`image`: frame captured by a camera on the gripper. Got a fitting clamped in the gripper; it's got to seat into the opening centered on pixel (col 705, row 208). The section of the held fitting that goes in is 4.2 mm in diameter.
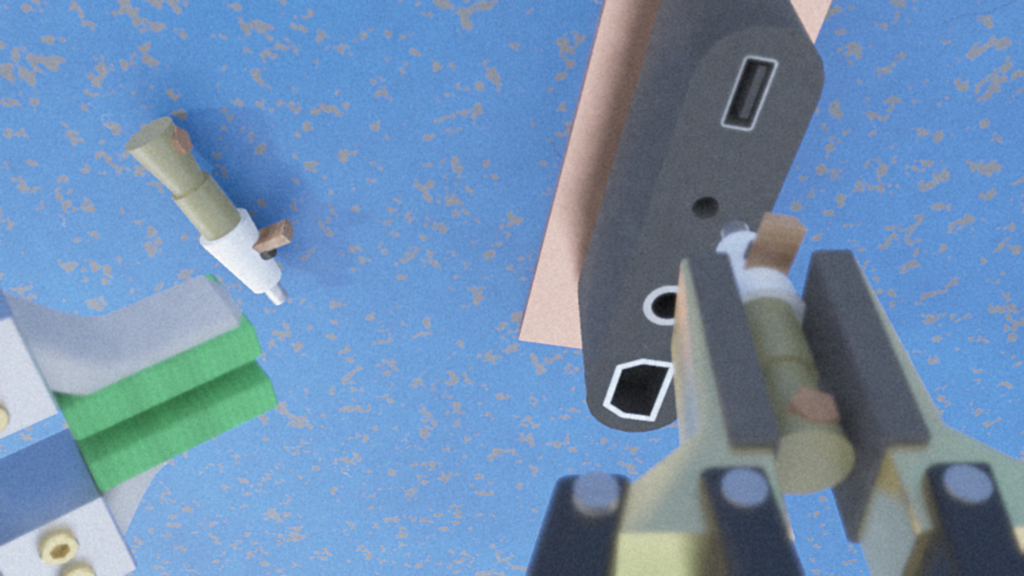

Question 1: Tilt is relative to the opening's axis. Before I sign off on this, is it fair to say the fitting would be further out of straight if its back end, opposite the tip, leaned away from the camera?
No
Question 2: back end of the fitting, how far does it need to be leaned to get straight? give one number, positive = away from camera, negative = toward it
+2°
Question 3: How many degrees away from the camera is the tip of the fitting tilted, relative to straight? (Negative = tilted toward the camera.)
2°
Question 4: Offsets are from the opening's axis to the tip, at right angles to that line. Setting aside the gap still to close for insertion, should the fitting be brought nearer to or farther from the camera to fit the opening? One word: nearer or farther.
farther
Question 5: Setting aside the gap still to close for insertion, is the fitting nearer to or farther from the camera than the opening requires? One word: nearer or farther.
nearer
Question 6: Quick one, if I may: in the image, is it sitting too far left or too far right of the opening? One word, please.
right
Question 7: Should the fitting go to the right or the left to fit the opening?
It should go to the left.
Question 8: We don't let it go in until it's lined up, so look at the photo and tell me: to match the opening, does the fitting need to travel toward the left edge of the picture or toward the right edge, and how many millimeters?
Toward the left edge, 3.5 mm
